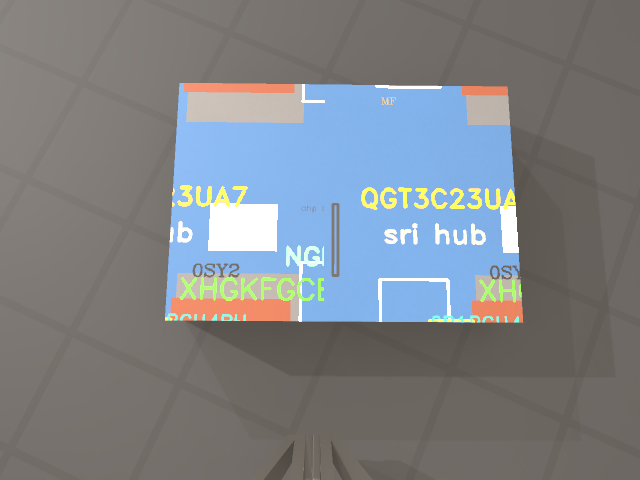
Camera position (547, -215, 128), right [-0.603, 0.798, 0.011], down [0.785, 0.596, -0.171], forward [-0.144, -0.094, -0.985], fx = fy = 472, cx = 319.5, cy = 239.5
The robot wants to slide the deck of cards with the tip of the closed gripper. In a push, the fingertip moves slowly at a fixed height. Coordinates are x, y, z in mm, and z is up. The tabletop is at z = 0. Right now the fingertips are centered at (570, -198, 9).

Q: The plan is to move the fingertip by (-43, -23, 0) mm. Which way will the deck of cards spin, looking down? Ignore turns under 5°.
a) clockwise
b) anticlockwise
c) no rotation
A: c
